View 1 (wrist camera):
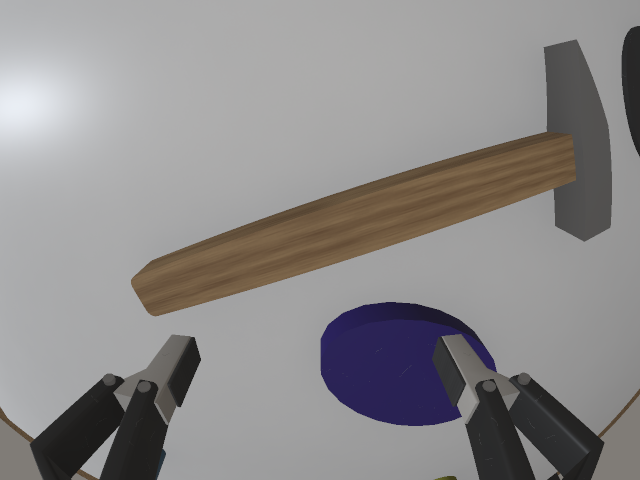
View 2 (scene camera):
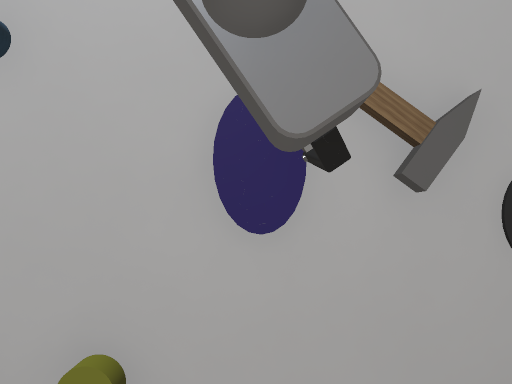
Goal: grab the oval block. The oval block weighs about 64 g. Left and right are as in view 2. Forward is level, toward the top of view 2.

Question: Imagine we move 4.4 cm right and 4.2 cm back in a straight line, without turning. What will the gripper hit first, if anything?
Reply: Nothing
